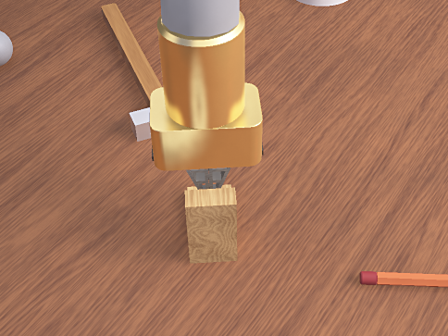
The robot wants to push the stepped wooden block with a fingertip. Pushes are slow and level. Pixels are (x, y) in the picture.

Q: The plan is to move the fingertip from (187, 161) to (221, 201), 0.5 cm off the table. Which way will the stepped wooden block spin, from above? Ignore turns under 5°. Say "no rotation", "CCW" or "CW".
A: CW
